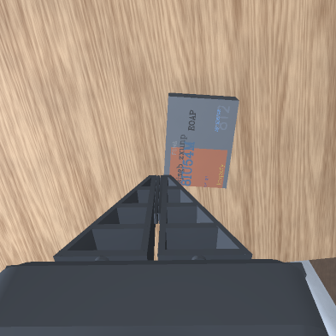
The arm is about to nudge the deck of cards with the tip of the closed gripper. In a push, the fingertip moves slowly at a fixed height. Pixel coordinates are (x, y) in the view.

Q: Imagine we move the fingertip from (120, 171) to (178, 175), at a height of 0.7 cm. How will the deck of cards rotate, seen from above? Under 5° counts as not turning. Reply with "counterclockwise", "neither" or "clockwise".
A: counterclockwise
